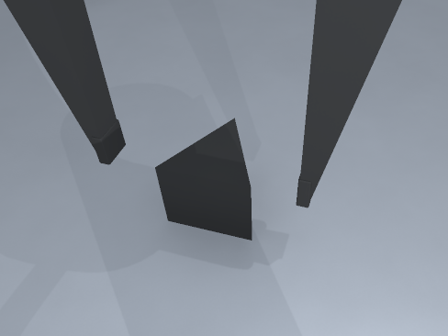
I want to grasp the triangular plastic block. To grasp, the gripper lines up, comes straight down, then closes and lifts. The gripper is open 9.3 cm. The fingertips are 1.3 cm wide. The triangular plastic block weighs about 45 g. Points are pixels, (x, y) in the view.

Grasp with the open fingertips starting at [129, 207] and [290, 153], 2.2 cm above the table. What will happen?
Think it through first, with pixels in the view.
Way in: clear.
The fingers overlap it by 1.9 cm from their tips.
Width at the pads: 4.7 cm
Once gripped, the pads press on it about 10° from head-on.
Weight: about 45 g
Center of mass: [216, 183], 0.8 cm horizontally from the middle of where it's gripped
The pads can hold that.
Answer: It's held firmly, and lifts cleanly.
